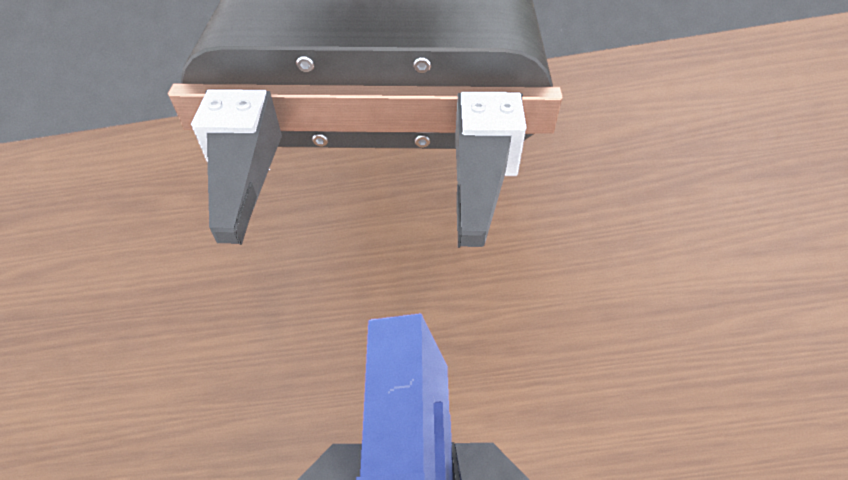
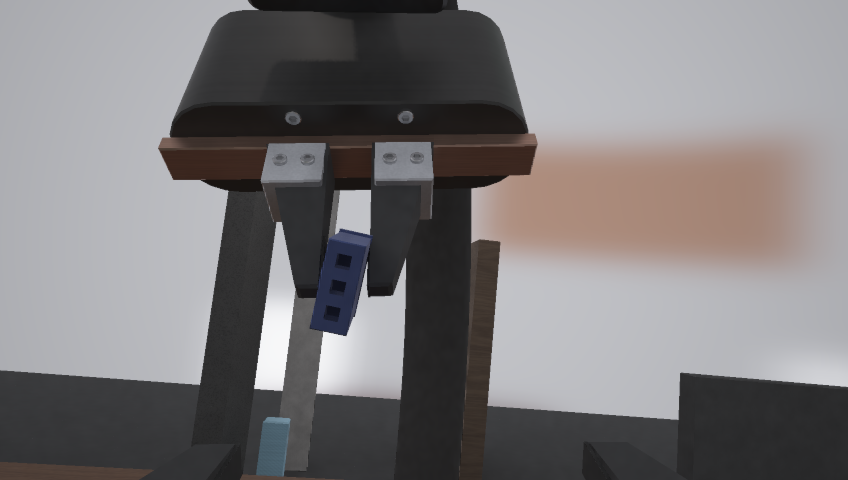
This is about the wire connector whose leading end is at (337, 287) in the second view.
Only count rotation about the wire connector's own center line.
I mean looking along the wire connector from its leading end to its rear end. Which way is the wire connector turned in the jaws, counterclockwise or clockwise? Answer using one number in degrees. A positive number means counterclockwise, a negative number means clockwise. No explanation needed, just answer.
-13.9
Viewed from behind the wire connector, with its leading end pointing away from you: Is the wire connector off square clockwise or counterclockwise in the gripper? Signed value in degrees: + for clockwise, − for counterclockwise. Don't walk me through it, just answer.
-13.9
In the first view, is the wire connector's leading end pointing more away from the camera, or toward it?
Away
